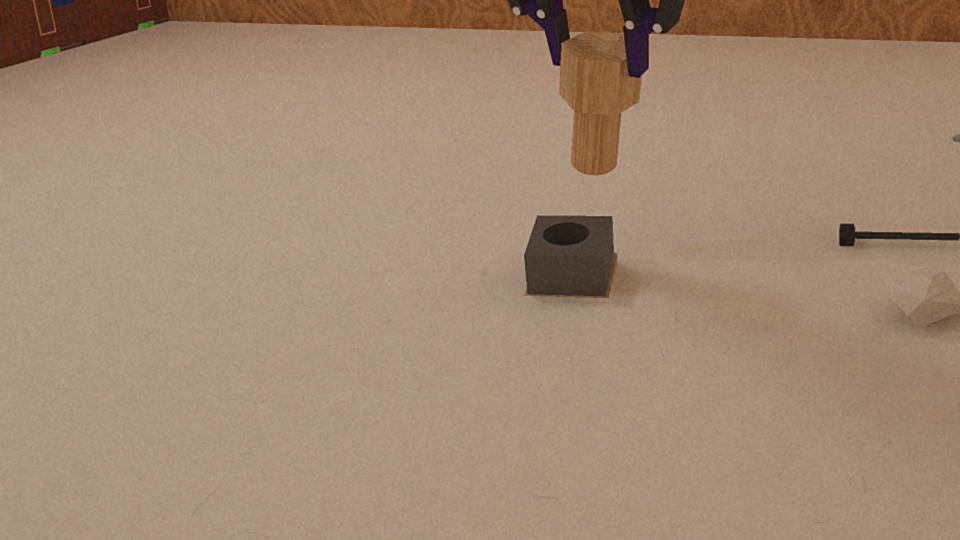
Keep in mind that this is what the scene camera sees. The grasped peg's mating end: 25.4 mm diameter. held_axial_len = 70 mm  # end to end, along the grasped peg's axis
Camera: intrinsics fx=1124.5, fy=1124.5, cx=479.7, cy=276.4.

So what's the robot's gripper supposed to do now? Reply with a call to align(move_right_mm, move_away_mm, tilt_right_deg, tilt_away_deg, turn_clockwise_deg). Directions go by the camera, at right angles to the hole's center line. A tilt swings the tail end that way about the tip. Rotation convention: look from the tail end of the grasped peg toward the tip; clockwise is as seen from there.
align(-17.1, -25.3, -6, 4, 0)
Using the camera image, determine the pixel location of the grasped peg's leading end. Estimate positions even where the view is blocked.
x=593, y=165
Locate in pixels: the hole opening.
x=566, y=233
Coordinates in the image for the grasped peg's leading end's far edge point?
x=592, y=155
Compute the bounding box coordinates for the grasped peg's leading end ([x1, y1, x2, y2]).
[573, 155, 613, 175]
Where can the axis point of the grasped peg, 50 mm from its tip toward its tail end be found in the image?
x=600, y=82
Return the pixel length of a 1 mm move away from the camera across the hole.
0.9
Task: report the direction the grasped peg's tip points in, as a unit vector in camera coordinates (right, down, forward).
[-0.01, 0.82, 0.57]
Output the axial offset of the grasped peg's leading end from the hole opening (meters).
0.0281 m
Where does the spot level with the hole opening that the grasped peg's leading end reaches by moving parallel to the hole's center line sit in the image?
x=595, y=210
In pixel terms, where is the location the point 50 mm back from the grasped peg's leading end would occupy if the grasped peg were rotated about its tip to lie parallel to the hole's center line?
x=589, y=79
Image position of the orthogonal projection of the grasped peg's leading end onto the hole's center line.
x=563, y=187
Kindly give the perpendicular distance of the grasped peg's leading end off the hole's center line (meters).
0.0305 m
